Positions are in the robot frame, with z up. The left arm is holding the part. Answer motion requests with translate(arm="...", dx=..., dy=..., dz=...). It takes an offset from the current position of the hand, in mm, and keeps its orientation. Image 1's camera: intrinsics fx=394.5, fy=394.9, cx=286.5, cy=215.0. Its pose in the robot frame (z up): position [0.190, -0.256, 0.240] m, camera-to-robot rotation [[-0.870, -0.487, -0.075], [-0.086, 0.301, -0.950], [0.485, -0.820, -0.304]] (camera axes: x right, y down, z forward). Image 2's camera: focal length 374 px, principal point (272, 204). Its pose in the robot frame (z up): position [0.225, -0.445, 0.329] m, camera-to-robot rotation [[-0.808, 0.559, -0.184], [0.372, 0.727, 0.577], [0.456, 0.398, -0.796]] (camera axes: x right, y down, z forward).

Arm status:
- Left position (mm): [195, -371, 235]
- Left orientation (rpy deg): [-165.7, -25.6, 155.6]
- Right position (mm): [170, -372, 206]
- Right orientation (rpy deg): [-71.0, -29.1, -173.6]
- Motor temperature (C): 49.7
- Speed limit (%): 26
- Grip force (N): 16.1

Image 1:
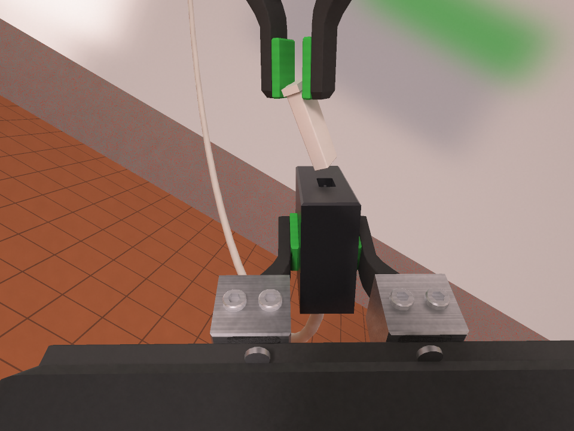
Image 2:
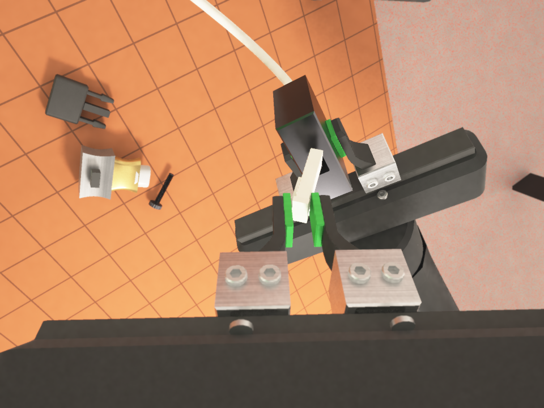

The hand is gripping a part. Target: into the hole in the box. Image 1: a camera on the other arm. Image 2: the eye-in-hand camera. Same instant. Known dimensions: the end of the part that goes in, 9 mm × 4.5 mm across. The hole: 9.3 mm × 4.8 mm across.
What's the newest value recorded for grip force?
16.1 N
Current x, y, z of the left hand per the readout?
[195, -371, 235]
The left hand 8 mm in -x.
translate(arm="left", dx=-8, dy=0, dz=0)
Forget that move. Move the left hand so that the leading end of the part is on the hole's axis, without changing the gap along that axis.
translate(arm="left", dx=0, dy=6, dz=0)
